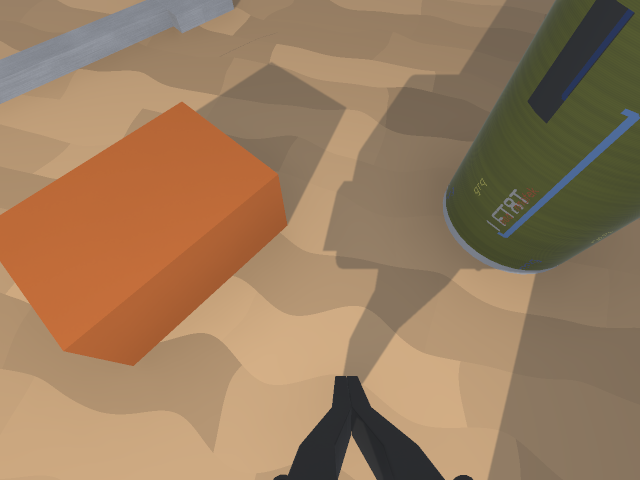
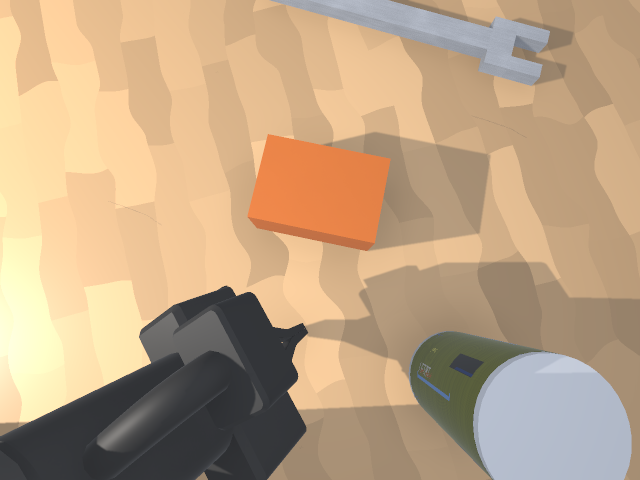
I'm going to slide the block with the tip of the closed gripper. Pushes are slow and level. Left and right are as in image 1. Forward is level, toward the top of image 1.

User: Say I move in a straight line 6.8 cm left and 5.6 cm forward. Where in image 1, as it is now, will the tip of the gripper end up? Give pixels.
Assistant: (196, 256)

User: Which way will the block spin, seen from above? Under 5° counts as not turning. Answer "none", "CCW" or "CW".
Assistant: none

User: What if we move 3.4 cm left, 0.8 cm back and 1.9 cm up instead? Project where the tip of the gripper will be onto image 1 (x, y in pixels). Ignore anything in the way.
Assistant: (244, 412)
